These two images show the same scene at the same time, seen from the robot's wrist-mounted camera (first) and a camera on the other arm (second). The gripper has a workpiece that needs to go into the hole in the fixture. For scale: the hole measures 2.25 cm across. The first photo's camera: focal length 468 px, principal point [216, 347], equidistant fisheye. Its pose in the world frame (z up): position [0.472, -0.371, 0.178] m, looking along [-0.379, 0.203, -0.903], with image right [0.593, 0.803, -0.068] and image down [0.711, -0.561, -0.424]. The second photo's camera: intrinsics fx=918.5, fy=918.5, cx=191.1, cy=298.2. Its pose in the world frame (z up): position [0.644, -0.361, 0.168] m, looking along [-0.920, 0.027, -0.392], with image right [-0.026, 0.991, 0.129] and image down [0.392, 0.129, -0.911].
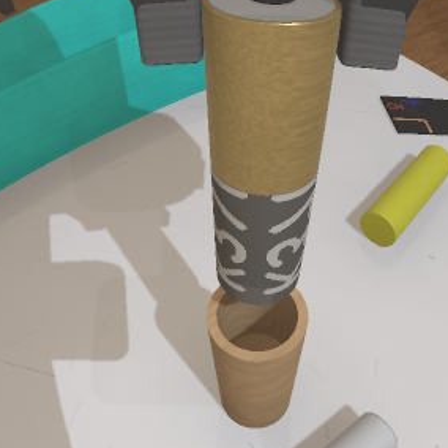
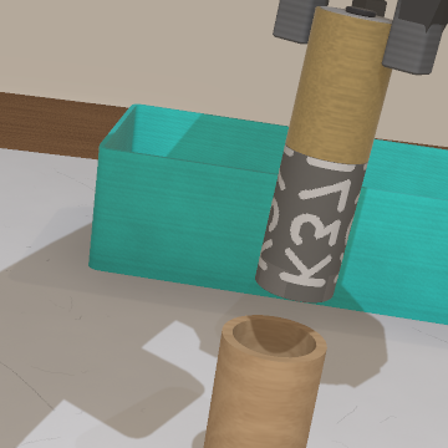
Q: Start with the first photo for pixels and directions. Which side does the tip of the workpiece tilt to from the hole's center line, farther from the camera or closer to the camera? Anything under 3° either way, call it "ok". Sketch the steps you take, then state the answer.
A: Tip at [257, 271]
50 mm back along its center line: [267, 102]
If it were straight, that would be at [258, 108]
The difference has a component of 6.6 px farther from the camera
At about 3.24 px/mm, that's 6.6 / 3.24 = 2.0 mm
Its tail end leans asin(2.0 / 50) = 2° that way, so its tip points closer to the camera
Answer: ok
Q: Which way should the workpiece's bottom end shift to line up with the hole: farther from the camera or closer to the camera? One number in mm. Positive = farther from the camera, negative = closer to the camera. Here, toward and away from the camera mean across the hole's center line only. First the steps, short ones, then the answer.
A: The first photo: tip at [257, 271], hole at [257, 314]
The second photo: tip at [293, 286], hole at [274, 337]
Let g be the gap along the axis, d the offset away from the first photo's camera, and s the offset to the right in the first photo
s ≈ 0.0 mm
In the first photo it looks 10.9 mm out along the axis: 0.49 g + 0.87 d = 10.9
In the second photo it looks 14.1 mm out along the axis: 0.91 g + 0.35 d - 0.22 s = 14.1
Solving: g = 13.6 mm, d = 4.9 mm
Answer: -4.9
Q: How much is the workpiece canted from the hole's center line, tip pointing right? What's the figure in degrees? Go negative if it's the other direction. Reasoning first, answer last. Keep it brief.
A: Tip at [257, 271]
50 mm back along its center line: [267, 102]
If it were straight, that would be at [258, 108]
The difference has a component of 9.6 px right
At about 5.82 px/mm, that's 9.6 / 5.82 = 1.6 mm
Its tail end leans asin(1.6 / 50) = 2° that way, so its tip points left
Answer: -2
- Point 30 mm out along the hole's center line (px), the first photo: [258, 247]
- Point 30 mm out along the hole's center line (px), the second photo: [293, 231]
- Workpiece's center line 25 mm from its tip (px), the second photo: [315, 196]
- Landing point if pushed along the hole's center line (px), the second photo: [285, 333]
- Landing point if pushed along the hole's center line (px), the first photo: [257, 298]
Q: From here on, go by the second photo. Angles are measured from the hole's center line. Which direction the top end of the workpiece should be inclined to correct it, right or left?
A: It should be inclined to the left.
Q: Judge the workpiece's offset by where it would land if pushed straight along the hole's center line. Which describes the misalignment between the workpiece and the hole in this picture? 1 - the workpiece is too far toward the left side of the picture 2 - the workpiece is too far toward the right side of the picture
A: 2
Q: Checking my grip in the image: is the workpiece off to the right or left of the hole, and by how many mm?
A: Right, 2.6 mm
